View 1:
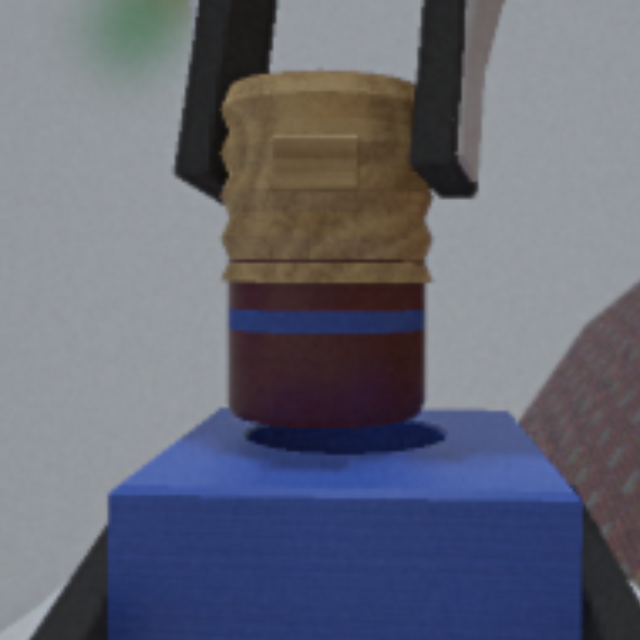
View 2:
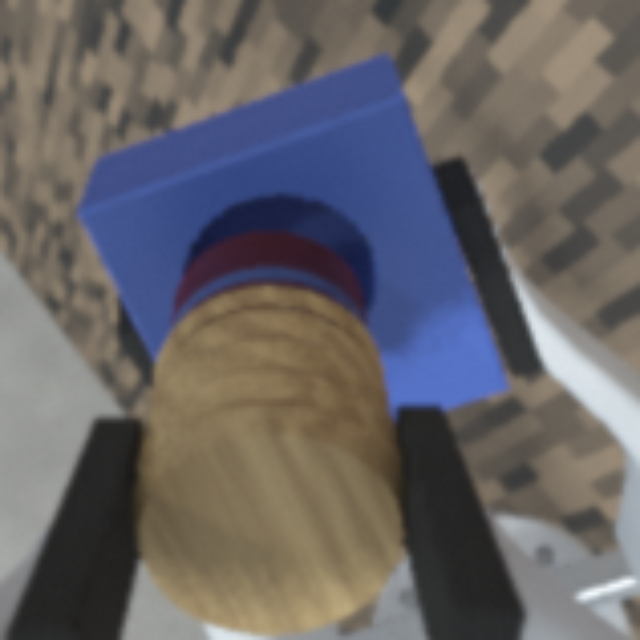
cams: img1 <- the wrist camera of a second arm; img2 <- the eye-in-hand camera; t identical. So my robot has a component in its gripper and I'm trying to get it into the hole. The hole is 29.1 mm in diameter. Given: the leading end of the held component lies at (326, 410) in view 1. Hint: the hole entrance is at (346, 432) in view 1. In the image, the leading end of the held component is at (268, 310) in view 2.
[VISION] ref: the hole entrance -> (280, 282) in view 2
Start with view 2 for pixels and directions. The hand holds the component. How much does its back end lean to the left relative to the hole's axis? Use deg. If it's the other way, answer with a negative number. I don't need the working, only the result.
0

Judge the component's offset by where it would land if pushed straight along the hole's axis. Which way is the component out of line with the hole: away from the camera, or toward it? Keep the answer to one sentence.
It is out of line away from the camera.

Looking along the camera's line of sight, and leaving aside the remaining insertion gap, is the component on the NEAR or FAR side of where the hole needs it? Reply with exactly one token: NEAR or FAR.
FAR
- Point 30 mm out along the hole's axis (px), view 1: (347, 228)
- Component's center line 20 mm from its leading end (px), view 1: (327, 273)
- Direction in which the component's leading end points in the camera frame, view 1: [-0.01, 1.00, 0.00]
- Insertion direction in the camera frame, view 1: [-0.01, 1.00, -0.01]
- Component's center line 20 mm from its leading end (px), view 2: (269, 391)
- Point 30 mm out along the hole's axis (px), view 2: (284, 404)
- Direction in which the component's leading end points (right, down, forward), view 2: [-0.02, -0.39, 0.92]
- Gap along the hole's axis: 3.5 mm
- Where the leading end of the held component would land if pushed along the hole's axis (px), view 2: (268, 298)
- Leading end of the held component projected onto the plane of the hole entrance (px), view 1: (326, 434)

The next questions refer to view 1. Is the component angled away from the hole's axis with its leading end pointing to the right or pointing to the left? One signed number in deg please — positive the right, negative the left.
0
